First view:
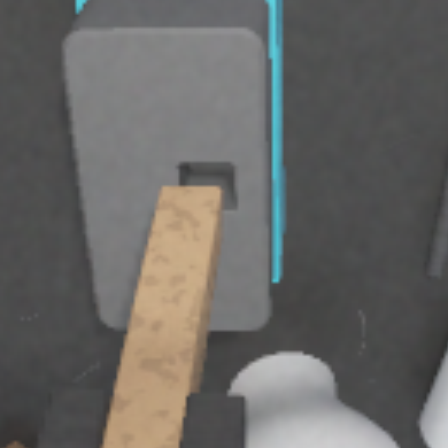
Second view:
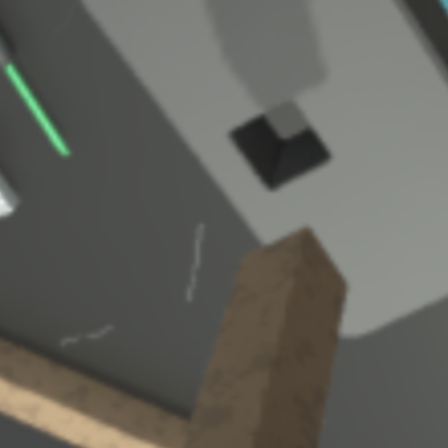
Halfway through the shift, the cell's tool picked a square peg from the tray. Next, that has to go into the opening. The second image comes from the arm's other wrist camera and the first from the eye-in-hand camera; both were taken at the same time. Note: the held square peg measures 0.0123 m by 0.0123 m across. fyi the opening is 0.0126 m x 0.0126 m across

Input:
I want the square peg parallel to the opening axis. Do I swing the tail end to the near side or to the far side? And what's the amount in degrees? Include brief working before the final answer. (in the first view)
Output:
Tip at (192, 211)
50 mm back along its center line: (159, 385)
If it were straight, that would be at (159, 377)
The difference has a component of 8.3 px to the far side
At about 4.37 px/mm, that's 8.3 / 4.37 = 1.9 mm
Its tail end leans asin(1.9 / 50) = 2° that way, so its tip points to the near side
Answer: near side, 2 degrees
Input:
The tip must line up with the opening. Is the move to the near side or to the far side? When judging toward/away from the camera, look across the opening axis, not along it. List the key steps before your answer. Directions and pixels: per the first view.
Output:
The first view: tip at (192, 211), opening at (207, 187)
The second view: tip at (295, 272), opening at (279, 145)
Let g be the gap along the axis, d the offset away from the first view's camera, and s the offset to the right in the first view
s ≈ -2.1 mm
In the first view it looks 5.2 mm out along the axis: 0.54 g + 0.84 d + 0.01 s = 5.2
In the second view it looks 17.9 mm out along the axis: 0.48 g - 0.72 d + 0.49 s = 17.9
Solving: g = 24.8 mm, d = -9.7 mm
Answer: far side
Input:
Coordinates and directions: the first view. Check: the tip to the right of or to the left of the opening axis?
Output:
left
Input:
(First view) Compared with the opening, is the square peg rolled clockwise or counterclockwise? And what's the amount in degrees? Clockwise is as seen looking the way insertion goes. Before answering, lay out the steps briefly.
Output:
Across its tip, its midline runs from (162, 210) to (222, 212)
Matched to the opening, that would run from (162, 211) to (222, 211)
So it's rolled about 1° clockwise
Answer: clockwise, 1 degree
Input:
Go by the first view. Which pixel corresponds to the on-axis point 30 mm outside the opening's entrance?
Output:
(192, 266)
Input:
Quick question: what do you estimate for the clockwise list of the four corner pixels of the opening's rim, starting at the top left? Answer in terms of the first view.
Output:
(177, 164), (234, 164), (235, 211), (181, 211)
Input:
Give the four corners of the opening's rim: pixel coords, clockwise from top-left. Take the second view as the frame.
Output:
(226, 133), (291, 98), (333, 158), (268, 191)
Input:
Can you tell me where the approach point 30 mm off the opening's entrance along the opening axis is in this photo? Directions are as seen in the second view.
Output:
(253, 242)
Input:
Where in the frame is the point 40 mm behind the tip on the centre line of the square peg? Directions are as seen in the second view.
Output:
(255, 431)
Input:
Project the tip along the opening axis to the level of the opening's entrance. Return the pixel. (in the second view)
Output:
(312, 191)
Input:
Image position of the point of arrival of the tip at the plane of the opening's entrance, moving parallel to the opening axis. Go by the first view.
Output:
(205, 150)
